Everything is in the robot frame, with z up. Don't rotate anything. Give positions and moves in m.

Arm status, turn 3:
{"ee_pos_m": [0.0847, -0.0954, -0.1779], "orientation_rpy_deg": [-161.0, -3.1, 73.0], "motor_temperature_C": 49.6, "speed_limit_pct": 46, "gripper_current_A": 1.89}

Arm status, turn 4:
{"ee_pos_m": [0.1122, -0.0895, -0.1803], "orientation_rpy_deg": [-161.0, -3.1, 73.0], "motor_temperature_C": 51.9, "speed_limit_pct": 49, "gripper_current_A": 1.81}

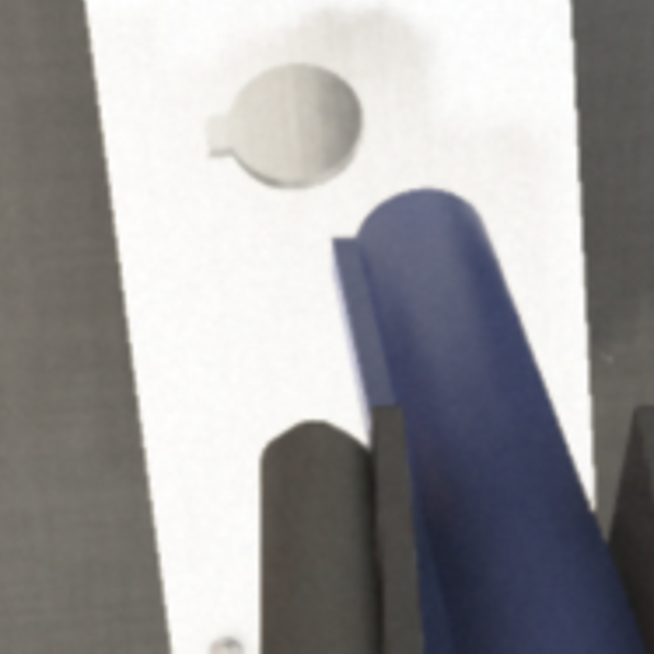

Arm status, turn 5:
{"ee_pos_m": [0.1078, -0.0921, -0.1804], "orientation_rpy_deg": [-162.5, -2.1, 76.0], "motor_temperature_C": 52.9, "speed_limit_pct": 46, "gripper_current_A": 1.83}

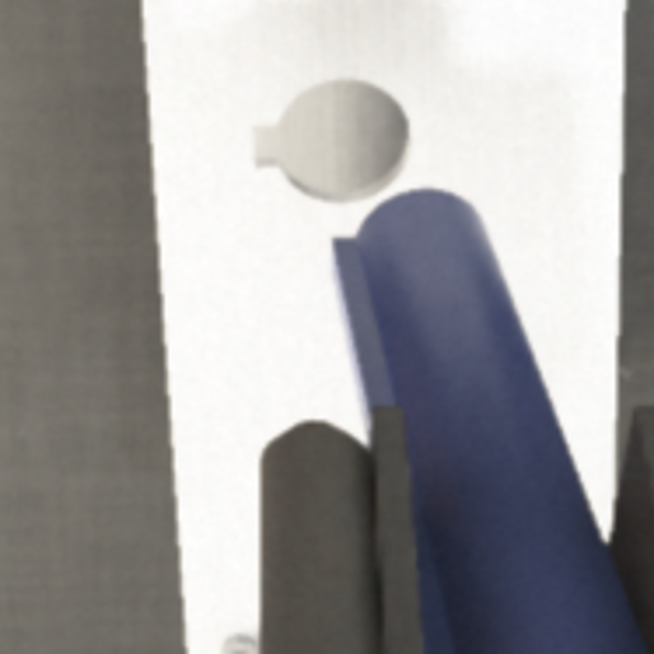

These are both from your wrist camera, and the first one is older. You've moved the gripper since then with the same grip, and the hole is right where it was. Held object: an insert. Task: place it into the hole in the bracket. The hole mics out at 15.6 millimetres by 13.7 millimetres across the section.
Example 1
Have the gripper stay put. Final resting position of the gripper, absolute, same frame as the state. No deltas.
[0.1078, -0.0921, -0.1804]
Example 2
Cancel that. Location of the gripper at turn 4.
[0.1122, -0.0895, -0.1803]
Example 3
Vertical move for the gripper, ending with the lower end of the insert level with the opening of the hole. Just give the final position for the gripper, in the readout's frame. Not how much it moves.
[0.1078, -0.0921, -0.2004]
